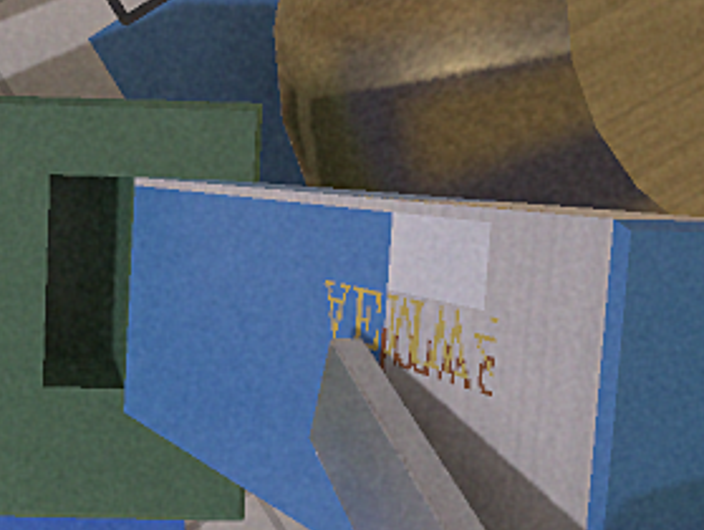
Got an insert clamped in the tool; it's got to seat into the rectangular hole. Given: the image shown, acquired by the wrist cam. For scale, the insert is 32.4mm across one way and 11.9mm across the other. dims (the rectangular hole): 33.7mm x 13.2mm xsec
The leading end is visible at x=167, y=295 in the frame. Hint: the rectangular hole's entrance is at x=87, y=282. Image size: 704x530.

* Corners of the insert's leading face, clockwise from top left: x=137, y=182, x=207, y=184, x=195, y=403, x=126, y=405
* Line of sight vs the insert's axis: 27°
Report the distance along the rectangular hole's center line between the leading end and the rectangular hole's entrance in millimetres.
Hard to tell when looking along the axis: roughly 17 to 35 mm. A side view would settle it.
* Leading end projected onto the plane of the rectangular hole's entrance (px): x=136, y=281
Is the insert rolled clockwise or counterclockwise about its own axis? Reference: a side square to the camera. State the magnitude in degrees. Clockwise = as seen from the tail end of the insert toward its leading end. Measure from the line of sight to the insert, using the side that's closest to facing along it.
Counterclockwise, 17°
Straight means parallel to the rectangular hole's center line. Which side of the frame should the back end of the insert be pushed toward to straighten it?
Left
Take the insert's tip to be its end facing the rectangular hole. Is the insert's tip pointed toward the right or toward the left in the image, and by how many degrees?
Toward the left, 12°
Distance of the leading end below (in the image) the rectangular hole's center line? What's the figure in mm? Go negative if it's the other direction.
0
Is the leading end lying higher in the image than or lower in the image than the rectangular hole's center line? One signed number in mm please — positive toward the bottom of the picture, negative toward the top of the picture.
0
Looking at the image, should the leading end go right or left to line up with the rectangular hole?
Left
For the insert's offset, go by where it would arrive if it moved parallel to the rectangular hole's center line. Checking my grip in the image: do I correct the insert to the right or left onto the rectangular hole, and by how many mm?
Left, 8 mm
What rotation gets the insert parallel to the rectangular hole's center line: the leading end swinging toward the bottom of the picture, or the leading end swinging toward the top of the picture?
Down
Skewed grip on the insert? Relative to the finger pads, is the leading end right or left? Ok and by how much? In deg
Left, 14°
